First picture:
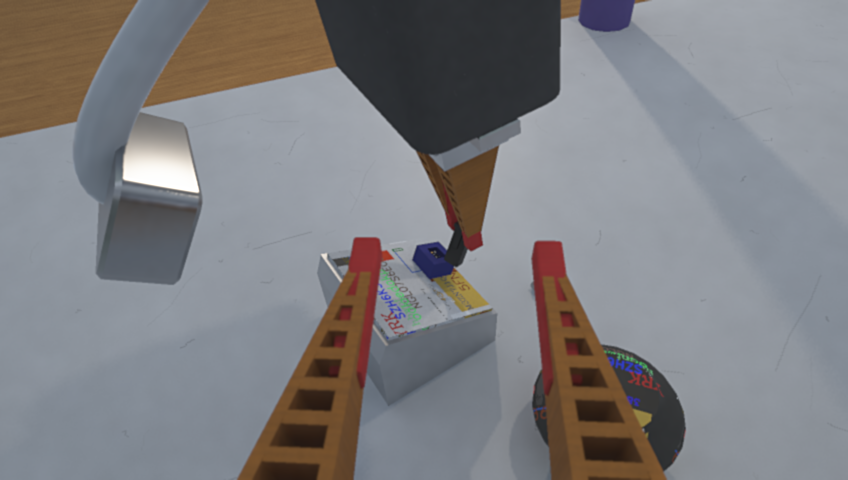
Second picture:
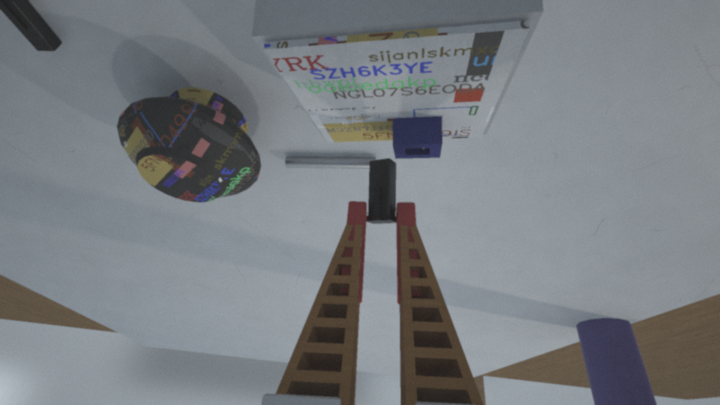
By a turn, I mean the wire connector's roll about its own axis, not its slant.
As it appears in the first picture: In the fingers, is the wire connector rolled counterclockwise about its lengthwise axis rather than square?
yes
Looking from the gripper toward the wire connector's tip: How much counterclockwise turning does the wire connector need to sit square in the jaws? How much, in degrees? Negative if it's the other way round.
-25
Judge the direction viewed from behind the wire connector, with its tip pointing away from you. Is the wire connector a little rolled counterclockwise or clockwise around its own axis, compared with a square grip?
counterclockwise
